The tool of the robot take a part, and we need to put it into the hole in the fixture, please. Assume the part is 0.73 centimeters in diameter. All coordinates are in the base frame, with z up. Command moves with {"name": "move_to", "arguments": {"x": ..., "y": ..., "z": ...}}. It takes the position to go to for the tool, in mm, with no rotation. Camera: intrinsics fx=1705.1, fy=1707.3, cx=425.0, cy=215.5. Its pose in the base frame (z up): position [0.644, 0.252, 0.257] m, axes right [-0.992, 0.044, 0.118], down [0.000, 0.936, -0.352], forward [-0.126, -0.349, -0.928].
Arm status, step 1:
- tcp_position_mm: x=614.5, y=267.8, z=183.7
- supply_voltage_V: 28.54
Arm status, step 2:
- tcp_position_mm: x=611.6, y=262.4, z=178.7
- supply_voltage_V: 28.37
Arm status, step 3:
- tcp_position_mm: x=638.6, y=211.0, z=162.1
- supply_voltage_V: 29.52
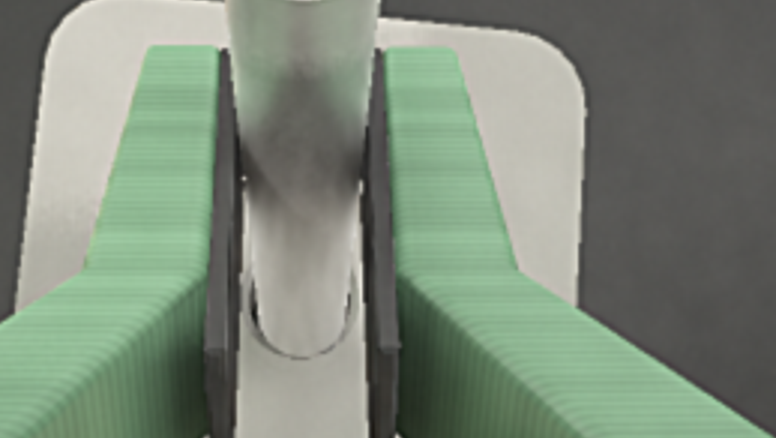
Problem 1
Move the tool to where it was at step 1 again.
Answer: {"name": "move_to", "arguments": {"x": 614.5, "y": 267.8, "z": 183.7}}
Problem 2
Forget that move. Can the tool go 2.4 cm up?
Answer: {"name": "move_to", "arguments": {"x": 638.6, "y": 211.0, "z": 186.1}}
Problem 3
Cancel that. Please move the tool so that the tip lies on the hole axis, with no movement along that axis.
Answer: {"name": "move_to", "arguments": {"x": 638.7, "y": 209.3, "z": 162.3}}
